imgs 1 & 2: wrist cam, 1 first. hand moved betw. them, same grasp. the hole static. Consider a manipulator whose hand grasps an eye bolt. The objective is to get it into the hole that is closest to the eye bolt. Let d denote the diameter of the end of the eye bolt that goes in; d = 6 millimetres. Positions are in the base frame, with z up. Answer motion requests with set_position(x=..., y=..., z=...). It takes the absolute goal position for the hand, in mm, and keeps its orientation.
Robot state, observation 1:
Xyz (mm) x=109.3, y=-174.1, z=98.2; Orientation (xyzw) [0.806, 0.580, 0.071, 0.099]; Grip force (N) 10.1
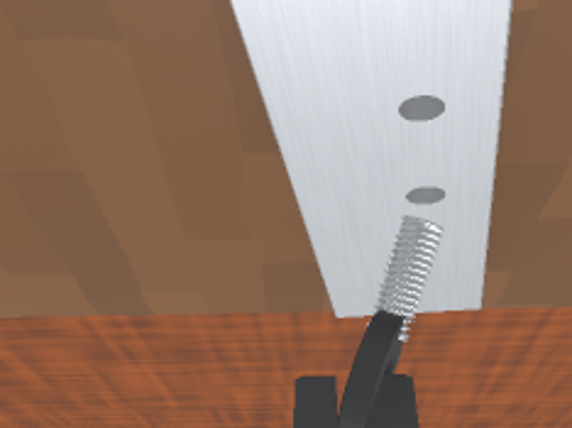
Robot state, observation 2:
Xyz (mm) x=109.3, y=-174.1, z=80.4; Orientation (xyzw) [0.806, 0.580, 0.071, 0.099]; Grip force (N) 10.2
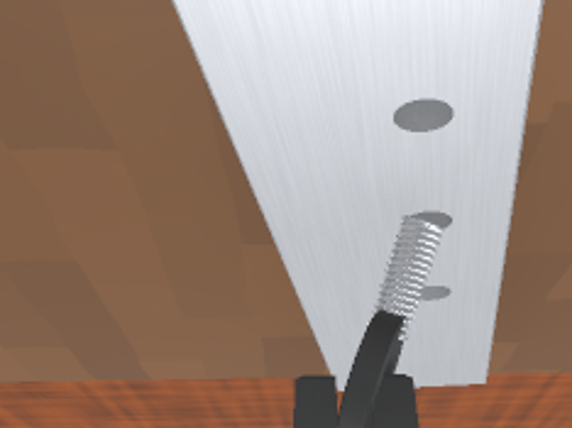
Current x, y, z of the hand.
x=109.3, y=-174.1, z=80.4
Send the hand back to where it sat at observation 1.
set_position(x=109.3, y=-174.1, z=98.2)
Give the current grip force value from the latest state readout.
10.2 N
